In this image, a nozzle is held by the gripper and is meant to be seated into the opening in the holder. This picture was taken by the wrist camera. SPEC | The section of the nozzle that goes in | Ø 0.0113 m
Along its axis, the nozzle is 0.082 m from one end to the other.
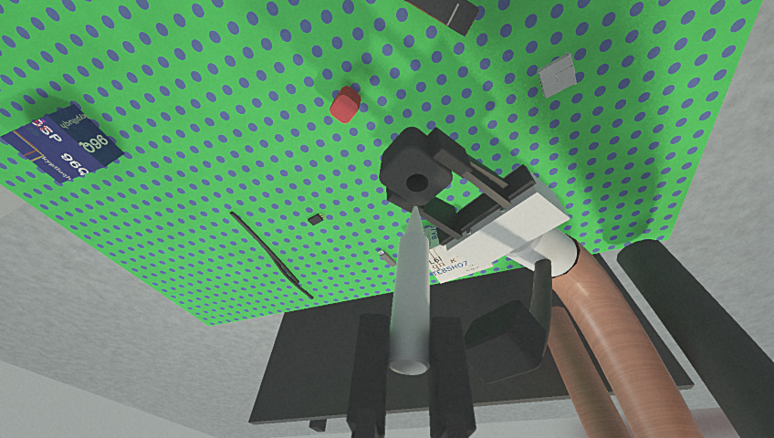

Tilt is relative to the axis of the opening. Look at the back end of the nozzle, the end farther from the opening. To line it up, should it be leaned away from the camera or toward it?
Away

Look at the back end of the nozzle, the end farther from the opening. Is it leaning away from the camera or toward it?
Toward it

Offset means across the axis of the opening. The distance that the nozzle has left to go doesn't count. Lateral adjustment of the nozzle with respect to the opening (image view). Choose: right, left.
Right

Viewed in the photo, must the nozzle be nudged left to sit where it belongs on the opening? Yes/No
No

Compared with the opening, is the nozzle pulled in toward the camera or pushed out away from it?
Pulled in

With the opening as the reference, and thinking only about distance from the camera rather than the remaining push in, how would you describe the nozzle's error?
Closer to the camera than the target

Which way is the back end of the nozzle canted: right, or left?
It's canted left.
